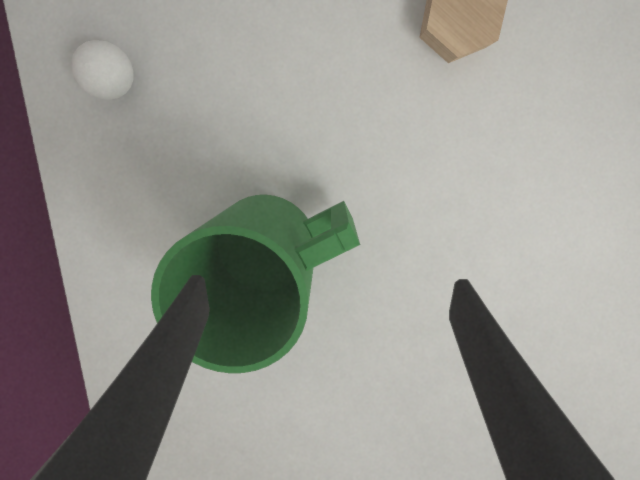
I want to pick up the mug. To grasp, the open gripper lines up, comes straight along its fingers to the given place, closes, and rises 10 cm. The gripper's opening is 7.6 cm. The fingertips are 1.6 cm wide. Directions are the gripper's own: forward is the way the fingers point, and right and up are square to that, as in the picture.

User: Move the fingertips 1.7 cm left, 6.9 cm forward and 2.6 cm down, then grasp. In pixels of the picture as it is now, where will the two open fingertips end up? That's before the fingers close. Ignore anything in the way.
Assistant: (217, 252) and (371, 254)

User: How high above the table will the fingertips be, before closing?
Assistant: 7.5 cm

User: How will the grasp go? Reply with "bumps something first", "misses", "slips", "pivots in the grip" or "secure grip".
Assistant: secure grip
